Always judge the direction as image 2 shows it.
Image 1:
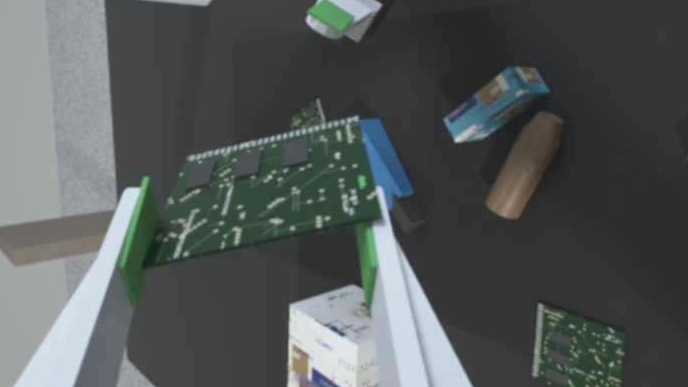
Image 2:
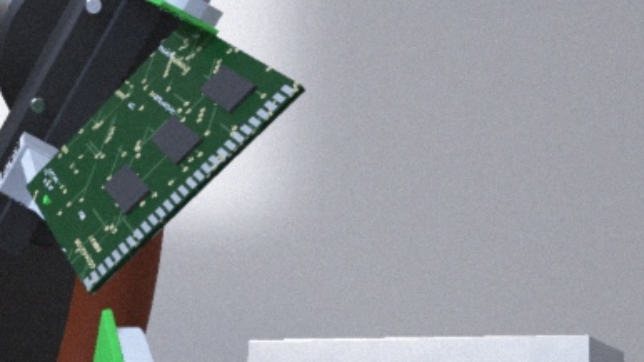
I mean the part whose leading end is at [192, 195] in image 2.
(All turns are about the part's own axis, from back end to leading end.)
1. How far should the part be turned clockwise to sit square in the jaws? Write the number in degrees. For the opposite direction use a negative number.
-15
